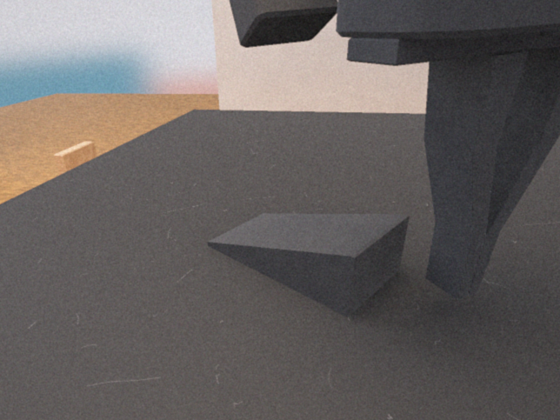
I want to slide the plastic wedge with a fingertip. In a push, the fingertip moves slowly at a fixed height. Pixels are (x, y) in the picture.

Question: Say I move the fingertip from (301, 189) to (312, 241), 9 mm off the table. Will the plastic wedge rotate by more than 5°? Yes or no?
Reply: Yes
